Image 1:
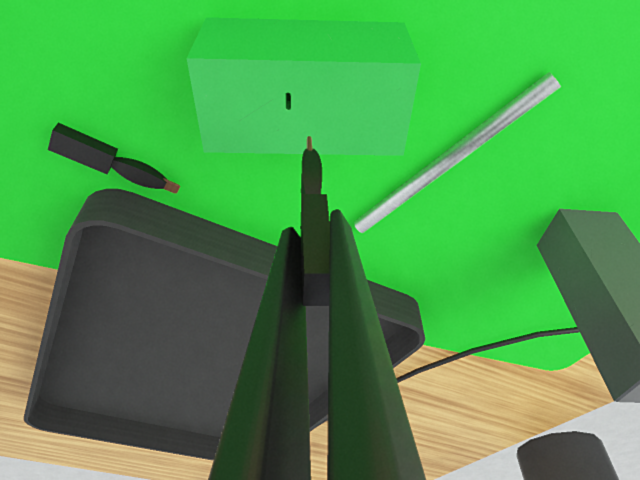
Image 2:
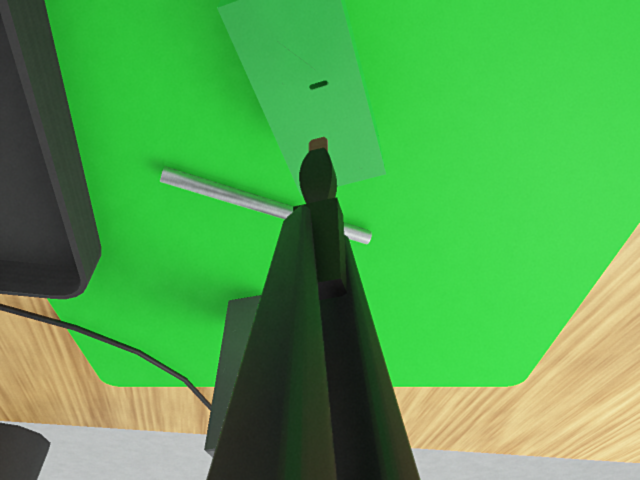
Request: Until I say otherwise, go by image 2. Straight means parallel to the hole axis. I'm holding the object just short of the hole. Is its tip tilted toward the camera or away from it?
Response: Toward the camera.
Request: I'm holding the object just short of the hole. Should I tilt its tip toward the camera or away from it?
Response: Away from the camera.
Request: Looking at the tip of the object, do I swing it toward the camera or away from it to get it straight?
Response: Away
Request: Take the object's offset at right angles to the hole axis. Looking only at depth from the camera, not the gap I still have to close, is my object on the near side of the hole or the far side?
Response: It's on the far side.
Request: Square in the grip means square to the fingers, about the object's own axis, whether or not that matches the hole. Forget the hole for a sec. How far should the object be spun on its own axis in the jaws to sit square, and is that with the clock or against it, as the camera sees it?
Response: 30 degrees against the clock
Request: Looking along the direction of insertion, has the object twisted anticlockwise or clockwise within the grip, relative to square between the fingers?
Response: clockwise
